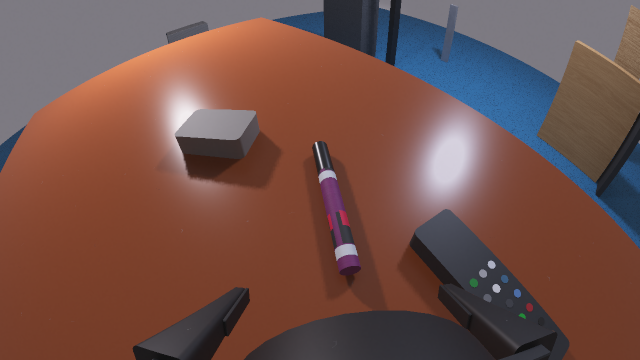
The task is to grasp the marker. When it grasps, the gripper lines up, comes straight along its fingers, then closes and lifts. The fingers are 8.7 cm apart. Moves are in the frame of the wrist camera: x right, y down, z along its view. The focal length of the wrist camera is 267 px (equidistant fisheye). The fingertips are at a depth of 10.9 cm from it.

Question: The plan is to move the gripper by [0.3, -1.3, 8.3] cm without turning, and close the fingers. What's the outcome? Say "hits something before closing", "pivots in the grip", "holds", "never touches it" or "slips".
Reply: never touches it

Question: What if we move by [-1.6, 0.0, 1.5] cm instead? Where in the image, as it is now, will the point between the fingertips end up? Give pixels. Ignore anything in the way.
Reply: [310, 285]

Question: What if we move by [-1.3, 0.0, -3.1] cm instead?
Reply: [315, 335]

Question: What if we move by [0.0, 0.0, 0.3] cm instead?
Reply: [345, 294]

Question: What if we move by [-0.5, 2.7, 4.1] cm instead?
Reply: [330, 309]

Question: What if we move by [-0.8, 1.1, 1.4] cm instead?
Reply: [326, 304]

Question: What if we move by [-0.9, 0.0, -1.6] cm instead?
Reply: [327, 315]

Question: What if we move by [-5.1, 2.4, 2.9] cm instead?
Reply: [251, 311]
